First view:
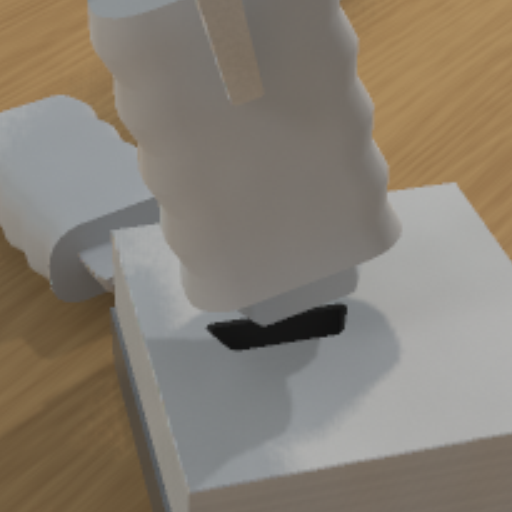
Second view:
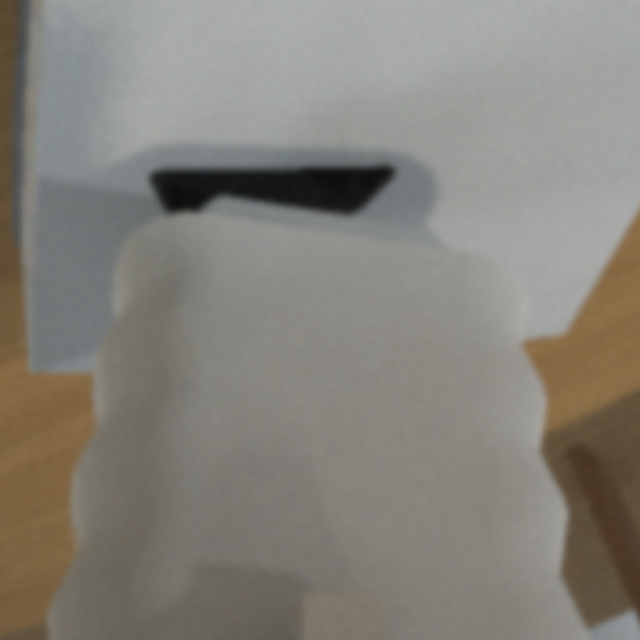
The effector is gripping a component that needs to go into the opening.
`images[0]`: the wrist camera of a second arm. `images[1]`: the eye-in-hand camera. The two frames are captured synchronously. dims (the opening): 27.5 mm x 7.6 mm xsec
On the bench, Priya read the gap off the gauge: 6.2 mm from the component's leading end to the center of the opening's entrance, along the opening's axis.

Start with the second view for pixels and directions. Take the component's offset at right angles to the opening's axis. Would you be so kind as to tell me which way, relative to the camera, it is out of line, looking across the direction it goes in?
Away from the camera
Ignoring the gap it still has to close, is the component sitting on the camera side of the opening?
No
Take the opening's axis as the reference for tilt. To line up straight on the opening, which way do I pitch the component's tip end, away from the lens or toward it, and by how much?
Toward the lens, 11°
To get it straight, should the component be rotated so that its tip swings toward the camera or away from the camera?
Toward the camera
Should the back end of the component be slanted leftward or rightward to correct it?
It should be slanted rightward.
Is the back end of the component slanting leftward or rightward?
It slants leftward.
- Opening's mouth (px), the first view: (281, 327)
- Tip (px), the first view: (304, 300)
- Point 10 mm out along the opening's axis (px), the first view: (283, 288)
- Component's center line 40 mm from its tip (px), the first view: (251, 125)
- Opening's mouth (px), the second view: (271, 194)
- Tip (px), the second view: (320, 234)
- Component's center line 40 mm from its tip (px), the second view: (318, 547)
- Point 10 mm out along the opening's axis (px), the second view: (289, 263)
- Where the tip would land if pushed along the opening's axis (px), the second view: (308, 193)
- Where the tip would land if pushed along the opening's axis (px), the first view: (303, 324)
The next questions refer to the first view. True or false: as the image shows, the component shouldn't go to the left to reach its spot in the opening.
False
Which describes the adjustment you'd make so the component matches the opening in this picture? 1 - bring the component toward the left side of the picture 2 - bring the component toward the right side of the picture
1
